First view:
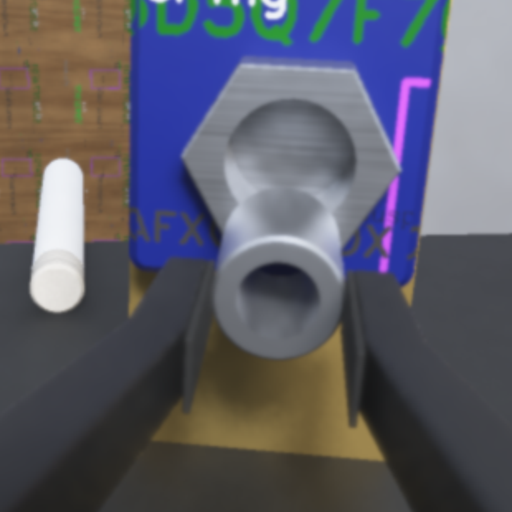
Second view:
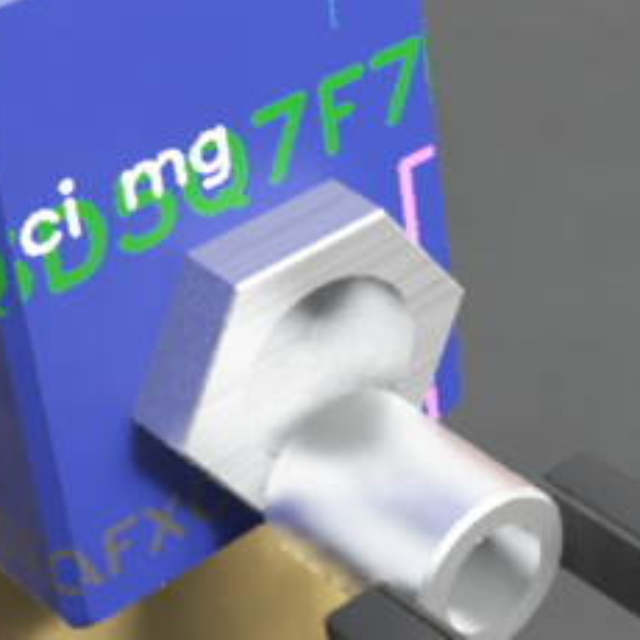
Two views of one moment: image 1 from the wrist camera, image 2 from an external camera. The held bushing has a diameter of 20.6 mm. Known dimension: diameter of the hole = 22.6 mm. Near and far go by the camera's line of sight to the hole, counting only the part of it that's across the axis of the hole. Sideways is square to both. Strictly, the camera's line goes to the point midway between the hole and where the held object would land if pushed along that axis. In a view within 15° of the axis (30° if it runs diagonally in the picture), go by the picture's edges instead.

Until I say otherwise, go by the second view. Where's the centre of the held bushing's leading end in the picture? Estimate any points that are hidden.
[341, 472]
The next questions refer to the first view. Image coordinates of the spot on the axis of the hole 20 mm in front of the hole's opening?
[287, 197]
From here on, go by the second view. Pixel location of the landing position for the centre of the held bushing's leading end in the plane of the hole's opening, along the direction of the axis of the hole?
[340, 471]
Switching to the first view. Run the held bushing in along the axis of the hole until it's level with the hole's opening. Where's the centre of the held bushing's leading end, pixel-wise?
[280, 242]
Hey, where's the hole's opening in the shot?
[289, 164]
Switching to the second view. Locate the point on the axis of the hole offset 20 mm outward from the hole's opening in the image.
[446, 447]
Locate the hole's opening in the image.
[330, 369]
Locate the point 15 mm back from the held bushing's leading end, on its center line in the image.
[427, 531]
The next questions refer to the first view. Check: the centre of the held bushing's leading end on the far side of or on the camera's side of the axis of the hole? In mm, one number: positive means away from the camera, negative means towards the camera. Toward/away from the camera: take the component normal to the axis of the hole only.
+14
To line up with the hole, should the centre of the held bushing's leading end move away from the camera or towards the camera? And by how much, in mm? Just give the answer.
14 mm towards
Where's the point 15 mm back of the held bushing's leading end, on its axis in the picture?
[279, 274]
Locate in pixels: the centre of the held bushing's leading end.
[280, 243]
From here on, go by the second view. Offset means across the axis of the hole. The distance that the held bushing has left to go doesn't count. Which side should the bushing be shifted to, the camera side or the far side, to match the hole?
The camera side, 12 mm.
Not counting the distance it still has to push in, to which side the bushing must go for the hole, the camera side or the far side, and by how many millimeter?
To the camera side, 12 mm.
